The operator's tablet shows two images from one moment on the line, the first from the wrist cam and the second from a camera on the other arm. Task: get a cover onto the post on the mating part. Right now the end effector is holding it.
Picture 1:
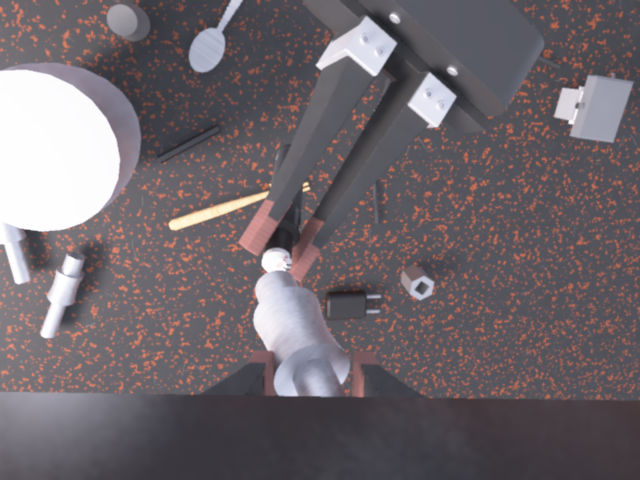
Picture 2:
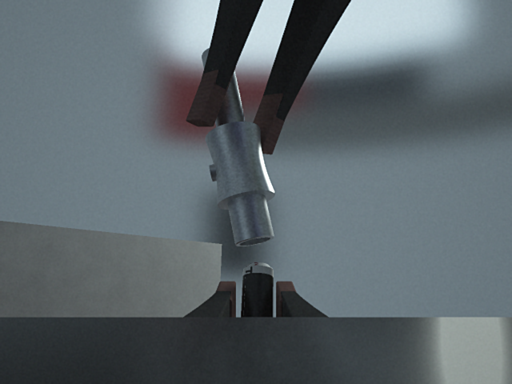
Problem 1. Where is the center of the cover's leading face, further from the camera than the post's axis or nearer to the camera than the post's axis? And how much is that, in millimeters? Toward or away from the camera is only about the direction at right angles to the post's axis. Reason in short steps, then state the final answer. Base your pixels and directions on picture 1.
Picture 1: leading end at (275, 287), post at (276, 266)
Picture 2: leading end at (255, 241), post at (258, 265)
Let g be the gap along the axis, d the offset away from picture 1's camera, and s the offset to the right in picture 1
s ≈ 0.8 mm
In picture 1 it looks 8.3 mm out along the axis: 0.57 g + 0.82 d = 8.3
In picture 2 it looks 10.1 mm out along the axis: 0.95 g - 0.28 d + 0.16 s = 10.1
Solving: g = 11.2 mm, d = 2.3 mm
=> further, 2.3 mm

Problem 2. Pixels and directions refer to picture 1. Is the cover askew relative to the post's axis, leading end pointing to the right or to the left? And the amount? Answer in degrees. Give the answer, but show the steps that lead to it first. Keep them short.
Leading end at (275, 287)
50 mm back along its center line: (312, 374)
If it were straight, that would be at (263, 381)
The difference has a component of 47.6 px to the right
At about 3.11 px/mm, that's 47.6 / 3.11 = 15.3 mm
Its tail end leans asin(15.3 / 50) = 18° that way, so its leading end points to the left
=> left, 18°

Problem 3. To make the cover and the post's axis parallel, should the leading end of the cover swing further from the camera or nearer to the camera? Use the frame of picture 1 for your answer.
nearer
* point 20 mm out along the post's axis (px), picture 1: (272, 295)
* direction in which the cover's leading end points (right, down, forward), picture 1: [-0.31, -0.49, 0.82]
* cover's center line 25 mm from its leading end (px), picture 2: (243, 186)
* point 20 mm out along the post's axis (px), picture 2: (259, 221)
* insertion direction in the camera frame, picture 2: [-0.03, 0.87, -0.49]
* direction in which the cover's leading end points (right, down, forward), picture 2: [0.20, 0.94, -0.29]
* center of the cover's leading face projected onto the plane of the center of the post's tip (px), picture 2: (254, 267)
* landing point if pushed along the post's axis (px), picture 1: (277, 271)

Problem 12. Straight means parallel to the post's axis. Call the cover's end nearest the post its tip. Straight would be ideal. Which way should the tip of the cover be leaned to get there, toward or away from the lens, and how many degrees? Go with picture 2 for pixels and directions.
Toward the lens, 12°
